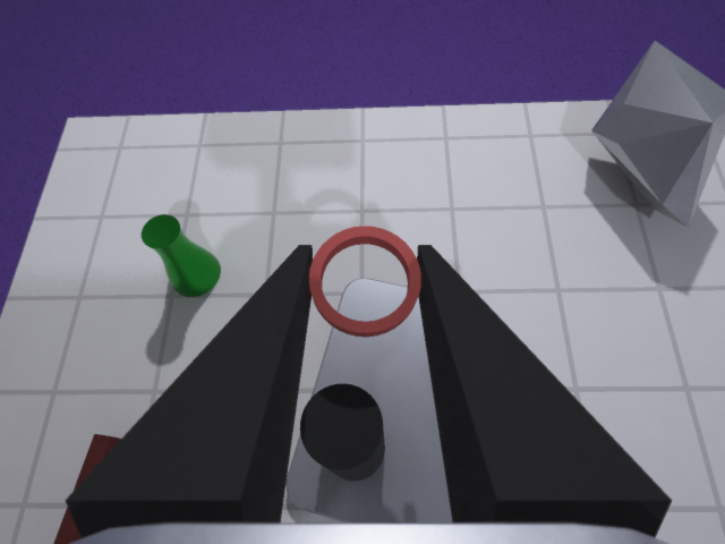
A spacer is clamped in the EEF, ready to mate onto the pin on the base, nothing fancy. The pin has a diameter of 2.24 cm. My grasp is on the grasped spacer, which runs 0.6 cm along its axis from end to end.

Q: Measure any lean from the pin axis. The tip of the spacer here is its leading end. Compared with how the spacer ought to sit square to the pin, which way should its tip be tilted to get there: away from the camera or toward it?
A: Toward it
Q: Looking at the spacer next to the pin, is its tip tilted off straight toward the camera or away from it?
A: Its tip is tilted off away from the camera.
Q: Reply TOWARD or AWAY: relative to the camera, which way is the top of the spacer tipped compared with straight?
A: TOWARD
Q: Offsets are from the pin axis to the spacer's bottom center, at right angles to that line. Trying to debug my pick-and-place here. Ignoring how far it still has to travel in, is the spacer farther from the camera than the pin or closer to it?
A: Farther
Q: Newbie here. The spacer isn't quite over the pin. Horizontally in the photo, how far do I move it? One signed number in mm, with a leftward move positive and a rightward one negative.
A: +15.0 mm
